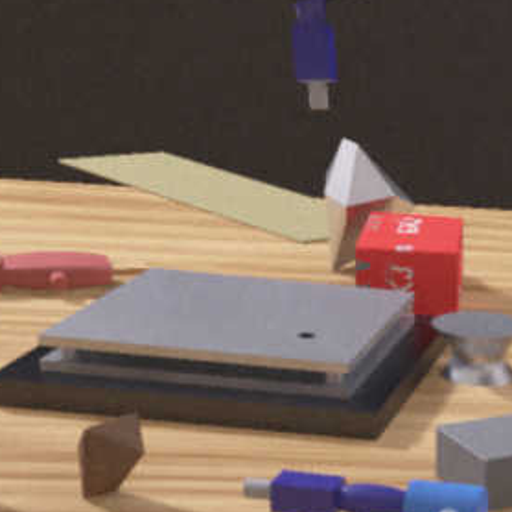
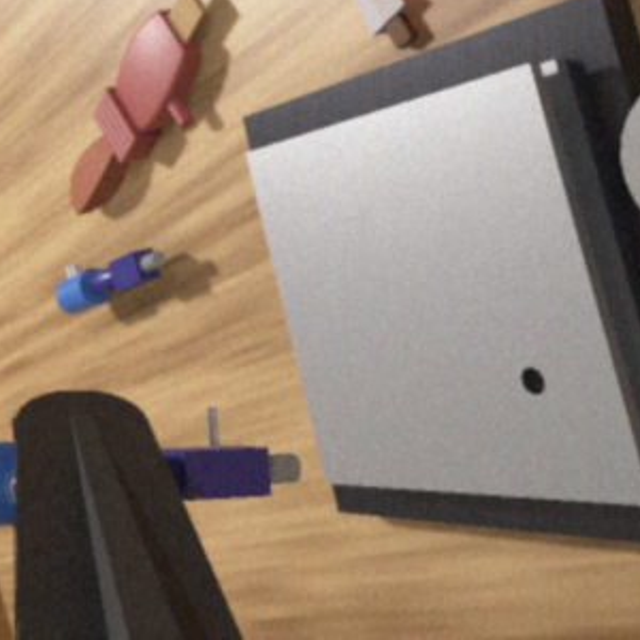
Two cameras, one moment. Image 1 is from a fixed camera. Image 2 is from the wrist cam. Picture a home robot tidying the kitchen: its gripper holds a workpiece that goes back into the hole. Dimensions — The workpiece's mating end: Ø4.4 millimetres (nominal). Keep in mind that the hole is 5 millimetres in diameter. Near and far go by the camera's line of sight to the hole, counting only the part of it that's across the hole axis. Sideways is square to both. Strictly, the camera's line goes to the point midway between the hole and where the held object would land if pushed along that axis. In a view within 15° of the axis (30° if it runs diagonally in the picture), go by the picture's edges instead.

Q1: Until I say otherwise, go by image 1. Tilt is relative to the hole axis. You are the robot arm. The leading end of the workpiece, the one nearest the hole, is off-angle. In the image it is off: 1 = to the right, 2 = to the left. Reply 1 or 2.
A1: 1
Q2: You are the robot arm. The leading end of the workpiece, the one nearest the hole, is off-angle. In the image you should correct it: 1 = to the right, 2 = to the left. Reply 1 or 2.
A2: 2
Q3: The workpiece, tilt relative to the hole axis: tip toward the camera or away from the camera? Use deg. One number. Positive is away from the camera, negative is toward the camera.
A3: -13
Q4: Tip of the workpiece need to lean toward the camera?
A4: No
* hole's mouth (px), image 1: (306, 335)
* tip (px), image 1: (319, 108)
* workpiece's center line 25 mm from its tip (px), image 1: (310, 7)
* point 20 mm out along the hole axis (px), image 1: (304, 263)
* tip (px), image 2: (293, 467)
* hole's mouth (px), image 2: (532, 381)
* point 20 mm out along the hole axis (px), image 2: (456, 406)
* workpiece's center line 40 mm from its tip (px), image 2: (50, 480)
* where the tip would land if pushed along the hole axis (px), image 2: (554, 379)
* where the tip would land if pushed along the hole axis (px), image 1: (323, 337)
